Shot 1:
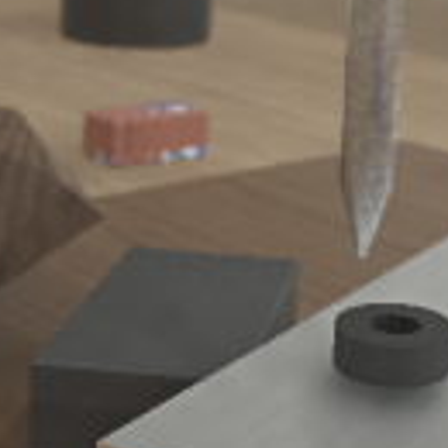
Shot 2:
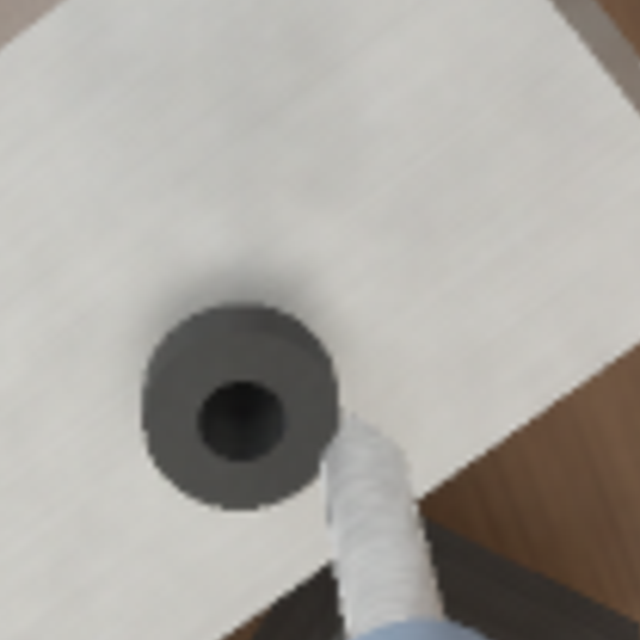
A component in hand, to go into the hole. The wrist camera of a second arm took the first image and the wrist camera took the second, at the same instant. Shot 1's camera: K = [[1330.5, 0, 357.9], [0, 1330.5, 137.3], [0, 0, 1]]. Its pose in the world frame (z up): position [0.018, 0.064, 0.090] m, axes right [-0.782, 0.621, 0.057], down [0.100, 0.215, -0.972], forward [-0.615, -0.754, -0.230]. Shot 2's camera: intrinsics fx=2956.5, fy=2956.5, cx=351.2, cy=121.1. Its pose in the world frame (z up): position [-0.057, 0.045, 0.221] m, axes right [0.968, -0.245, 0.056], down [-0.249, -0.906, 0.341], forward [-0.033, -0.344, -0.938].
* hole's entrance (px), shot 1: (395, 324)
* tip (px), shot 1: (361, 255)
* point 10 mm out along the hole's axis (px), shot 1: (401, 240)
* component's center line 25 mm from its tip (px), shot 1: (374, 24)
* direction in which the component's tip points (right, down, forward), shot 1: [-0.05, 0.96, 0.28]
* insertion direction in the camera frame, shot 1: [-0.06, 0.97, 0.23]
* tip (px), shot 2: (352, 419)
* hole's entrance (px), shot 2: (241, 421)
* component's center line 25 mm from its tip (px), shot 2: (388, 590)
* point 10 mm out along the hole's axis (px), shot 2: (244, 487)
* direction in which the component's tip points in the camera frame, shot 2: [-0.08, -0.30, 0.95]
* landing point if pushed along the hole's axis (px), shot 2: (343, 353)
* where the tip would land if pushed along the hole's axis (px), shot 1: (356, 347)

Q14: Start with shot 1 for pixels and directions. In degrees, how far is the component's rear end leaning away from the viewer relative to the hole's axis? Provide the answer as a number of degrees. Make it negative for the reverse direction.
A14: -3

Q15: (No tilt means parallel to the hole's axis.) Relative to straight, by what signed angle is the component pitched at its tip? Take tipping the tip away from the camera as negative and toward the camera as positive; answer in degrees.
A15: -3°

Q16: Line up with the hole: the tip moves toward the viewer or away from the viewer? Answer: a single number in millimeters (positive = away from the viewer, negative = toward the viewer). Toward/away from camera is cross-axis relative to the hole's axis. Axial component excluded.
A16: 7.7

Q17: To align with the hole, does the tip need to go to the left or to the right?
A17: right

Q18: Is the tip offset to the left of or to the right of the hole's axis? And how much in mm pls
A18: left, 4.1 mm

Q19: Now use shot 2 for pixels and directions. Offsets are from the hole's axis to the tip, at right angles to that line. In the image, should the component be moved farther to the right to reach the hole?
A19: No

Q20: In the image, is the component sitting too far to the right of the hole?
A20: Yes
